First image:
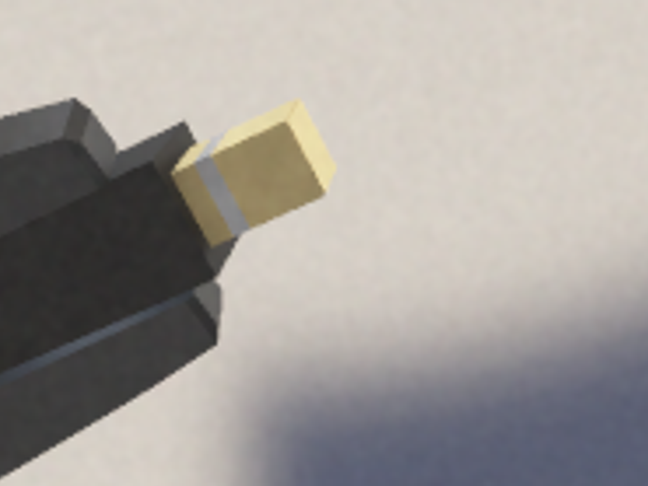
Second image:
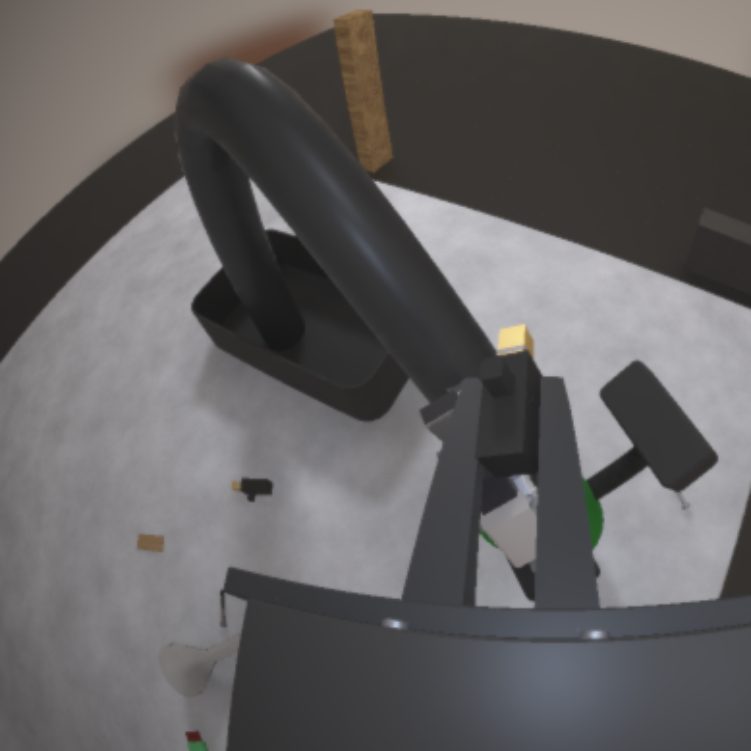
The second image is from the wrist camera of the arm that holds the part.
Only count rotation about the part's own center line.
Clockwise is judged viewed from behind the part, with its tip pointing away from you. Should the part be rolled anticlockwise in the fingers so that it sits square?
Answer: No
